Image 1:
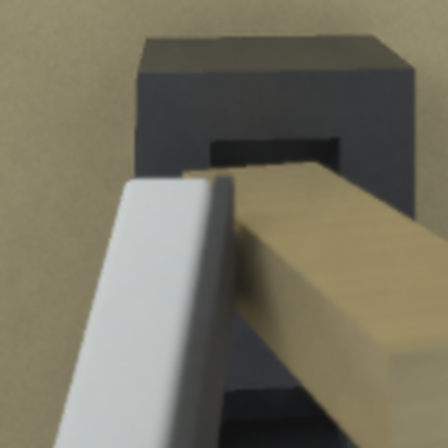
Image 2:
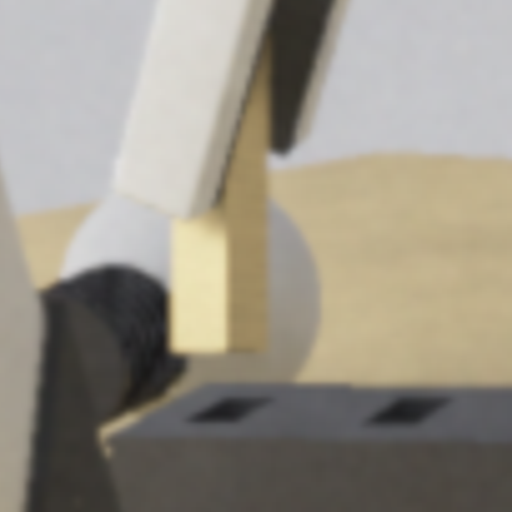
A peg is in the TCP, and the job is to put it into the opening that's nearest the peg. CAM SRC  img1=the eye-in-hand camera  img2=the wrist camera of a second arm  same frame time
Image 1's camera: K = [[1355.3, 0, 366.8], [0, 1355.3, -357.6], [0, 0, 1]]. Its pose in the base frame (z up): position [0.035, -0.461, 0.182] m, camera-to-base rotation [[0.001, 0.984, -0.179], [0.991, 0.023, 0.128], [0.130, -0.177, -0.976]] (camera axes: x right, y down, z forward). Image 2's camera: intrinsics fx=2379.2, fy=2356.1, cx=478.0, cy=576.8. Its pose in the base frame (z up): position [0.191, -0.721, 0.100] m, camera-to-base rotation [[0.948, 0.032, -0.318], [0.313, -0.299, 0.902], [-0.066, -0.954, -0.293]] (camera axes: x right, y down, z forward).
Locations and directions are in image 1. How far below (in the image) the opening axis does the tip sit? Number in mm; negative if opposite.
+1

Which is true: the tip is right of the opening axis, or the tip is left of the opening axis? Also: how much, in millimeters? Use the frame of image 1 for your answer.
Left, 3 mm
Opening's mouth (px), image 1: [275, 176]
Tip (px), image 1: [250, 204]
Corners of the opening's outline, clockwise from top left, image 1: [210, 140], [340, 137], [340, 211], [208, 215]
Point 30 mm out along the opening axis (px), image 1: [298, 251]
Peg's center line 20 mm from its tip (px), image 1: [314, 257]
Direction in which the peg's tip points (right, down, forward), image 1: [-0.35, 0.16, 0.92]
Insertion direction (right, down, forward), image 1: [-0.13, 0.18, 0.98]
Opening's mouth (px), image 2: [230, 409]
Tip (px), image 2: [222, 351]
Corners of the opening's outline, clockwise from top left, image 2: [182, 421], [226, 396], [278, 397], [235, 422]
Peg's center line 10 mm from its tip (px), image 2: [222, 271]
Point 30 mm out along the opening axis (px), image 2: [207, 174]
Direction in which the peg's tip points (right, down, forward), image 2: [-0.01, 1.00, 0.08]
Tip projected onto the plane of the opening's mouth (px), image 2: [228, 414]
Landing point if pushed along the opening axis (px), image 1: [246, 186]
